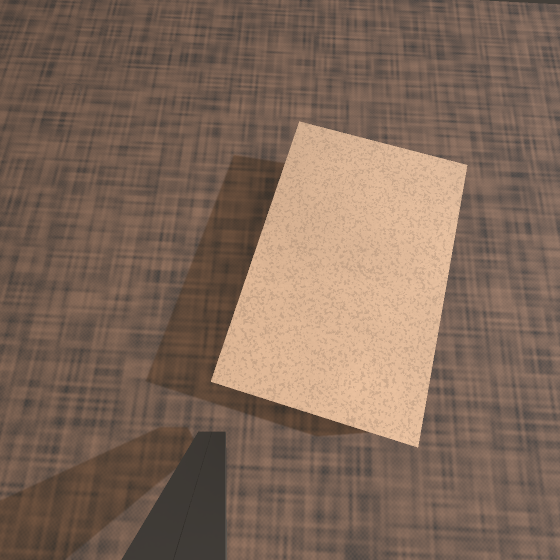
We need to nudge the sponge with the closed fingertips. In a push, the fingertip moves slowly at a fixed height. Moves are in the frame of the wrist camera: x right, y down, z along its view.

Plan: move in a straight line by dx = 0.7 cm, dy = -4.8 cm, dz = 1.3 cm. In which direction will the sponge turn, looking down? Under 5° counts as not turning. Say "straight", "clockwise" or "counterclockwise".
clockwise

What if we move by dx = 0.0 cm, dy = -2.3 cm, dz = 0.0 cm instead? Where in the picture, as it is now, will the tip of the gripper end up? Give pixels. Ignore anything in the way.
(212, 372)
